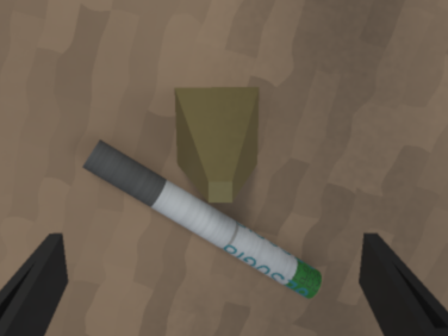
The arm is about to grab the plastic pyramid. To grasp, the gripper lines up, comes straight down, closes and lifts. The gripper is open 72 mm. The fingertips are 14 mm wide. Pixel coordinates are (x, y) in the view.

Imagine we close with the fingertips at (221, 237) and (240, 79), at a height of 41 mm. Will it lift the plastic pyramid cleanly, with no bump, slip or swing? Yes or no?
Yes
